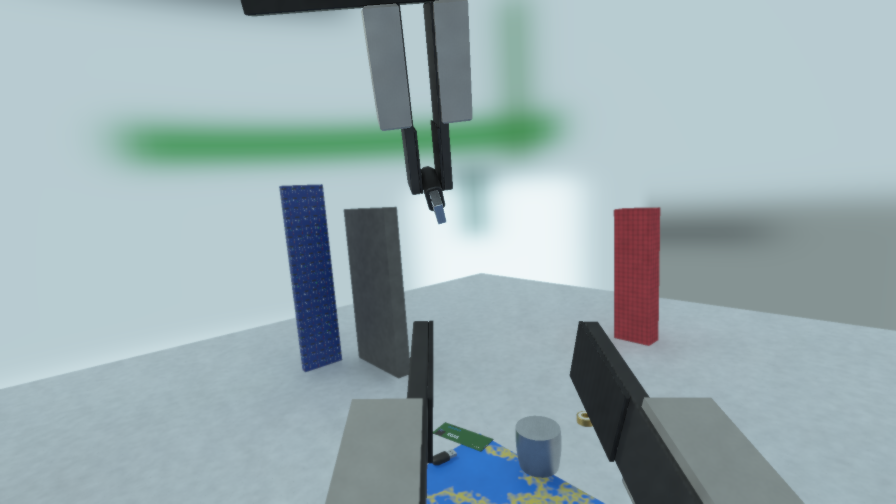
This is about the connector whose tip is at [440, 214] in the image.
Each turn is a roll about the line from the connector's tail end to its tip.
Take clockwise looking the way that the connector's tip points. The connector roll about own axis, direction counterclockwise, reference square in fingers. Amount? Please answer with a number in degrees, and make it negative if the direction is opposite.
-9
